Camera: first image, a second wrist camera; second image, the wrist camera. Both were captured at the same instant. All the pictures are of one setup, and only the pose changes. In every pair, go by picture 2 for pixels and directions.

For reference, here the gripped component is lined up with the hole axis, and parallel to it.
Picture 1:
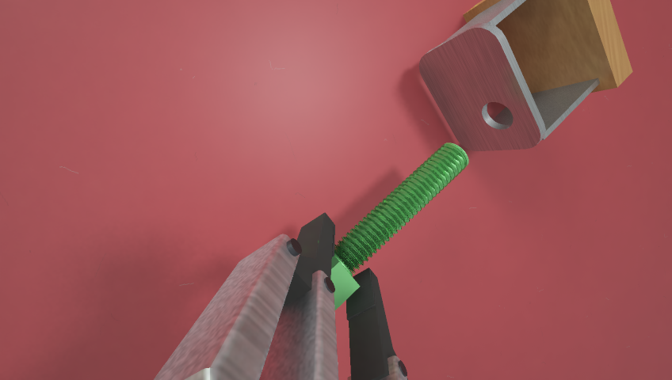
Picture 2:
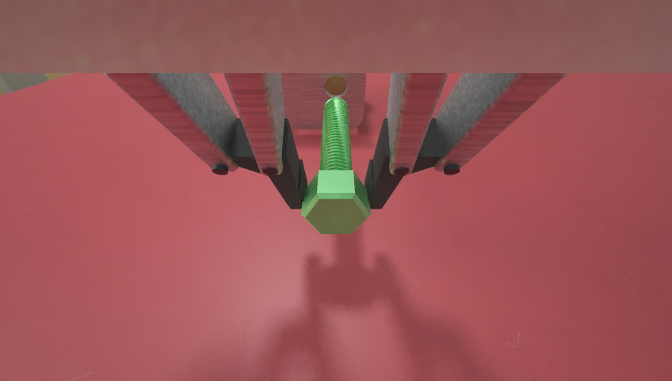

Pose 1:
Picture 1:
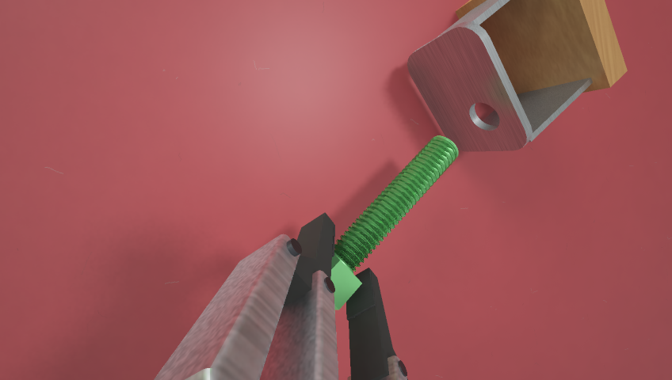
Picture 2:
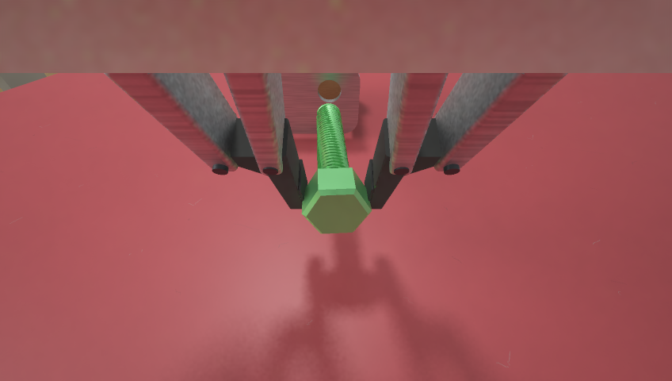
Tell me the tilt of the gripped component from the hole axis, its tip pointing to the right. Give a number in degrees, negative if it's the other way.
-3

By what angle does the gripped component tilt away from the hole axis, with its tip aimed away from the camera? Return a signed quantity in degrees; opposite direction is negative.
5

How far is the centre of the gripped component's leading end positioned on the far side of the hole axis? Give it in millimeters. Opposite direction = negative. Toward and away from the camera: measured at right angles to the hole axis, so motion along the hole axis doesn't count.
3.4
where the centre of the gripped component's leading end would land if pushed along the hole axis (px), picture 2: (329, 96)
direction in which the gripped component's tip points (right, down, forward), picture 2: [-0.06, -0.64, 0.76]

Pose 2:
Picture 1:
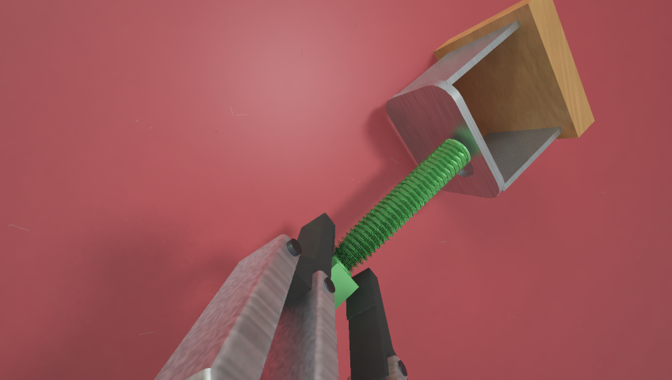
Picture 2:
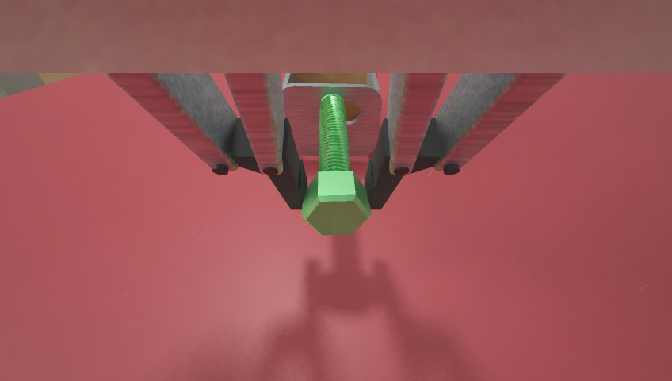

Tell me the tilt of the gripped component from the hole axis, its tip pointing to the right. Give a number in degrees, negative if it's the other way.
-2

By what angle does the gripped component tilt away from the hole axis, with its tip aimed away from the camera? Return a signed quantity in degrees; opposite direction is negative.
-2

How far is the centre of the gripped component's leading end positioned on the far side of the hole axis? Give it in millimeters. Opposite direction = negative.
-7.5
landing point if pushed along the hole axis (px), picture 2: (332, 102)
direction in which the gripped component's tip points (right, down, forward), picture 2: [-0.03, -0.71, 0.70]

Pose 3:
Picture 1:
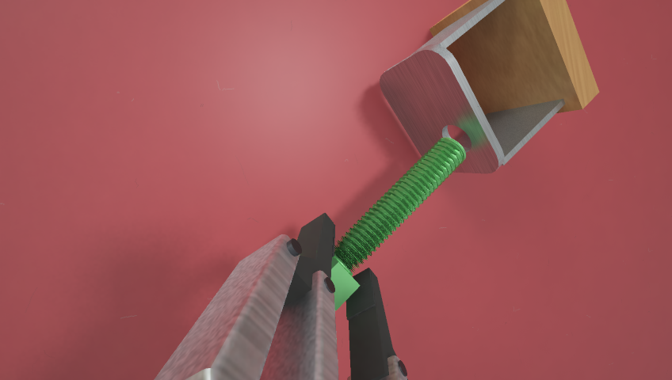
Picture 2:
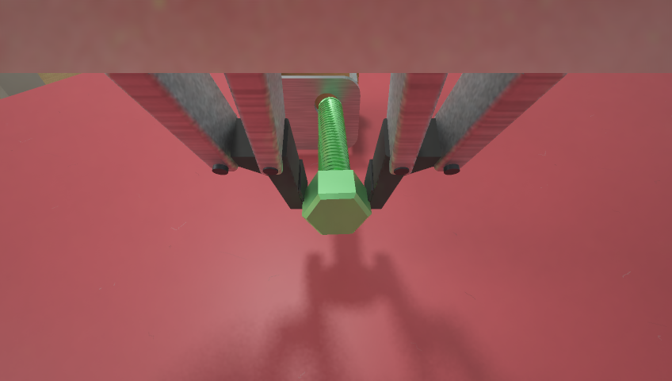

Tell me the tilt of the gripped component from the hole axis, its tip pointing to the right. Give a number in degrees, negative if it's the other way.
-3

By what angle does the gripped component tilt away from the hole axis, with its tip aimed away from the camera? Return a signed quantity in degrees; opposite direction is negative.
0

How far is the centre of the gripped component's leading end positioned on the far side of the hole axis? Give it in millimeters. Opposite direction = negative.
-0.8
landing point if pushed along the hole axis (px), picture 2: (330, 104)
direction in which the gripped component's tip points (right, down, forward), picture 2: [-0.04, -0.69, 0.72]

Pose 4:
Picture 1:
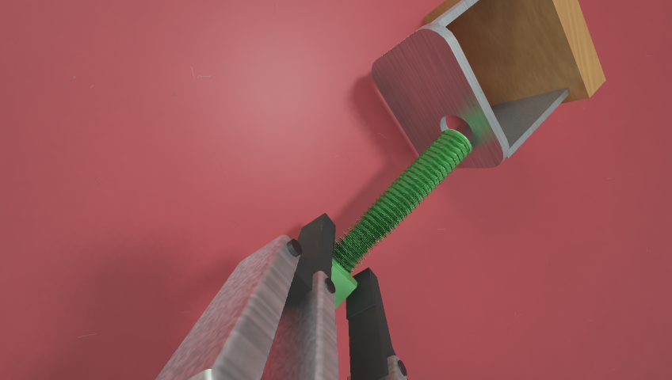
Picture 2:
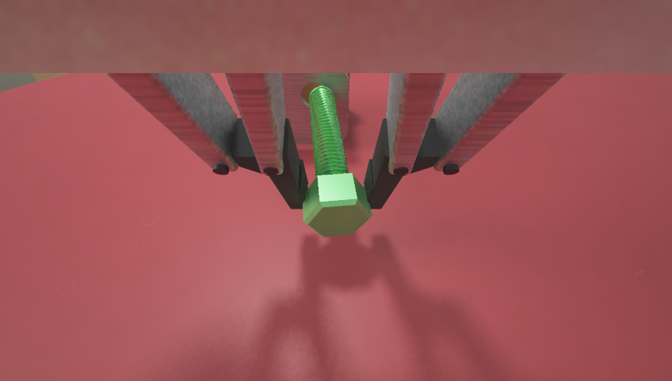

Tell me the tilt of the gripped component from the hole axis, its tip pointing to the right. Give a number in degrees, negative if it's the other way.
-7

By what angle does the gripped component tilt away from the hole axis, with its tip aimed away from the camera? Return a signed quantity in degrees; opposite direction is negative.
-8
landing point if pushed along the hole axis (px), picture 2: (321, 96)
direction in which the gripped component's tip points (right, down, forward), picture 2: [-0.11, -0.76, 0.64]
